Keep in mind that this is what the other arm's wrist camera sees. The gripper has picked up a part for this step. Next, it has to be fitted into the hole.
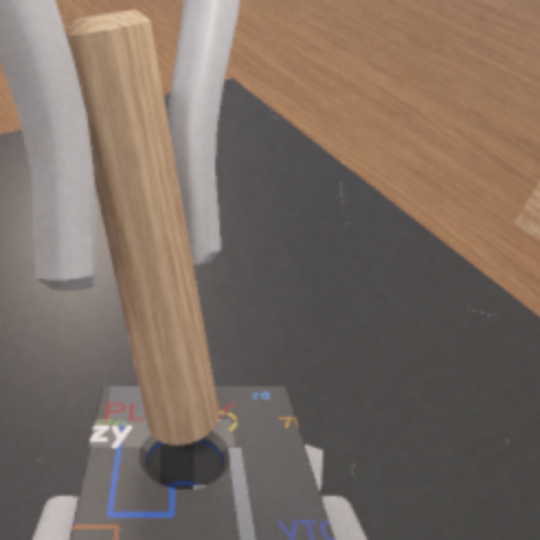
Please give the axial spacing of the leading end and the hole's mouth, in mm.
2.0

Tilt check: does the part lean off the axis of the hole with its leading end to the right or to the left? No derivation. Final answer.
right

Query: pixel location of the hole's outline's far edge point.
(184, 428)

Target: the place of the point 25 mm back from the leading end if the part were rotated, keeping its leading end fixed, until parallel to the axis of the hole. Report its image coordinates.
(184, 307)

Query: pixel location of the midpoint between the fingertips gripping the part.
(140, 273)

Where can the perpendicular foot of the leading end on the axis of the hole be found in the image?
(184, 444)

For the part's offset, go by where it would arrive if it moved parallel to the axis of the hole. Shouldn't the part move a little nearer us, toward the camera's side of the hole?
Yes

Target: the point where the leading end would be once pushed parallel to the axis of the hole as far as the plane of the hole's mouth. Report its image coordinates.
(184, 433)

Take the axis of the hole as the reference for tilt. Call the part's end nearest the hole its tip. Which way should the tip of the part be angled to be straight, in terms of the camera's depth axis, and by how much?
Toward the camera, 5.9°

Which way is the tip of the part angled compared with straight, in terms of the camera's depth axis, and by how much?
Away from the camera, 5.9°

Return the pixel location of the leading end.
(184, 424)
